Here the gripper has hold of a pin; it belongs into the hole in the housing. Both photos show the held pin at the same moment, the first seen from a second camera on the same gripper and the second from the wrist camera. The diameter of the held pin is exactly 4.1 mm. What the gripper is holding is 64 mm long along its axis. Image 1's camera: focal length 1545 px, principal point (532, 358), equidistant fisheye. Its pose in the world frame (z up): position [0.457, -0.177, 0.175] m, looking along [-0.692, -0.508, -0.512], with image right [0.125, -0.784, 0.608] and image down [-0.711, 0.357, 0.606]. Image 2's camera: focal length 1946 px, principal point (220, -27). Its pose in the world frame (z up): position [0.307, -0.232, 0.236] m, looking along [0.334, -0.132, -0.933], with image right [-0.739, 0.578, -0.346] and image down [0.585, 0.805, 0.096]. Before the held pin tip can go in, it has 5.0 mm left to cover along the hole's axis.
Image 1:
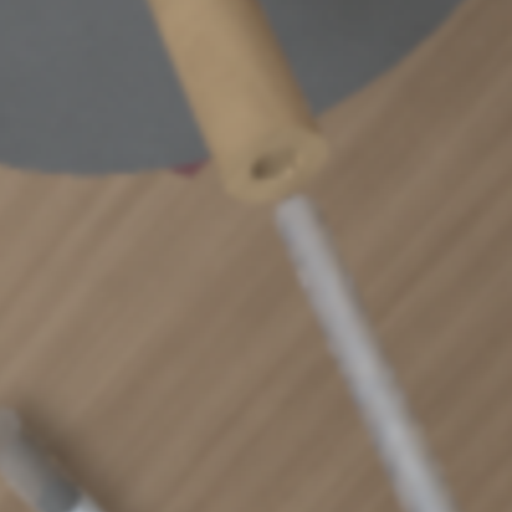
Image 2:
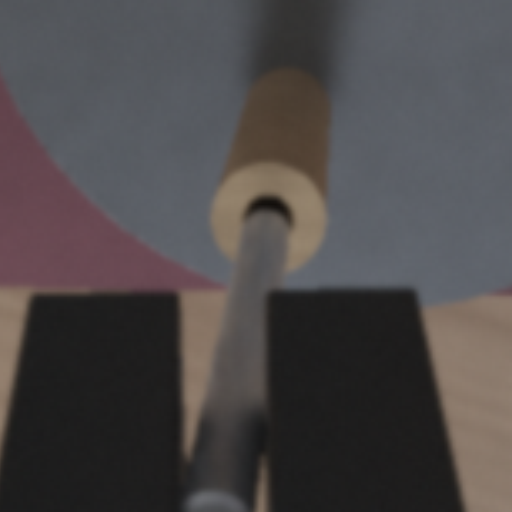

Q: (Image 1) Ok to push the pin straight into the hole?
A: Yes. It's lined up and straight, so slide it straight in.
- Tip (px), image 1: (293, 207)
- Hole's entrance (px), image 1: (275, 165)
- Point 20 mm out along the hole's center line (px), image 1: (356, 344)
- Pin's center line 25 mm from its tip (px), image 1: (401, 443)
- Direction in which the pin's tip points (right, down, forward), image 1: [-0.42, -0.80, 0.43]
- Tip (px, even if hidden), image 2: (266, 233)
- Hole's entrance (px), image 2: (268, 219)
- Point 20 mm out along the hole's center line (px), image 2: (257, 279)
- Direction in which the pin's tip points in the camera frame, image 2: [0.06, -0.10, 0.99]
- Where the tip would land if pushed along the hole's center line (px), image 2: (268, 219)
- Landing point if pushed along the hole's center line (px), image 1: (275, 165)
